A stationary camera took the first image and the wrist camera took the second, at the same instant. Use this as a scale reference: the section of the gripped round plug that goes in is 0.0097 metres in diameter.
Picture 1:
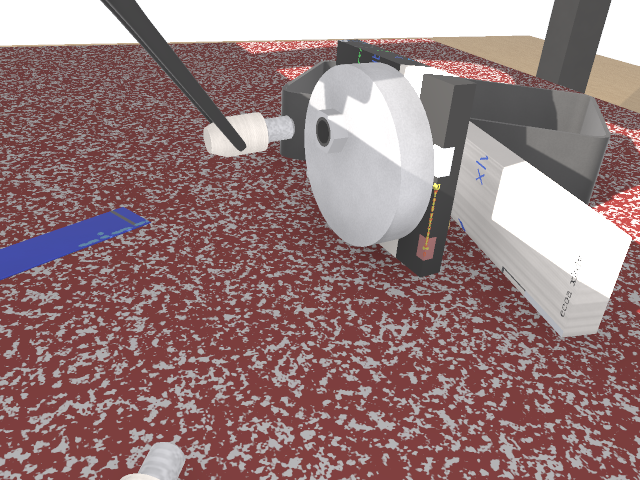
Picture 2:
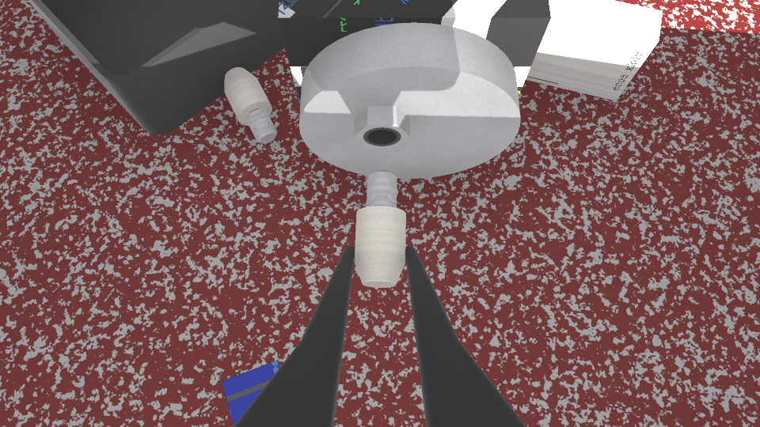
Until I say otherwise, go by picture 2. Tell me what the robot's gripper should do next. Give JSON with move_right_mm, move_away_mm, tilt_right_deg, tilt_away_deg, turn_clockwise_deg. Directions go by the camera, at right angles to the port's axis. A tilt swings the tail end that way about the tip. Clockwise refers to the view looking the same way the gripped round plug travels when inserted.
{"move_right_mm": -0.1, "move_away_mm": 4.1, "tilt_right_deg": 2, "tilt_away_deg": -3, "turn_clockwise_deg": 0}
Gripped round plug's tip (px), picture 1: (291, 126)
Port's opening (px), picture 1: (323, 131)
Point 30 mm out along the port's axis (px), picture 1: (260, 139)
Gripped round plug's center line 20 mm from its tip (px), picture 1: (247, 133)
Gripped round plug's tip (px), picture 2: (382, 173)
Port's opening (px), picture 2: (382, 137)
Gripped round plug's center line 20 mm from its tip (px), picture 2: (380, 231)
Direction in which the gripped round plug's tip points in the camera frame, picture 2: [0.03, -0.95, 0.31]
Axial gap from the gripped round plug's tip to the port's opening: 15.7 mm
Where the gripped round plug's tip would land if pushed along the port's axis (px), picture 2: (382, 131)
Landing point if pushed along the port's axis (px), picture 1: (323, 123)

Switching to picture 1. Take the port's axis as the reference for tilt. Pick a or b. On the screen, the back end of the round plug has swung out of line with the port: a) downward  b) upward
a

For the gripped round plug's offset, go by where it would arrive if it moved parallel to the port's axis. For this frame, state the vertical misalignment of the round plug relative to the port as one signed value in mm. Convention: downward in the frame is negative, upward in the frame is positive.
+3.8 mm

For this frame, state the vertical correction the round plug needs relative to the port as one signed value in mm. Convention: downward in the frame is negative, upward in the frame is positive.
-3.8 mm

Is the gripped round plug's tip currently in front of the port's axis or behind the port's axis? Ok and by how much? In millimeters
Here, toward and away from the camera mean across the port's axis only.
1.6 mm in front

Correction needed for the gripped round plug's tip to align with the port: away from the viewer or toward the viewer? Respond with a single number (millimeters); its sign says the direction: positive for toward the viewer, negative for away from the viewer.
-1.6
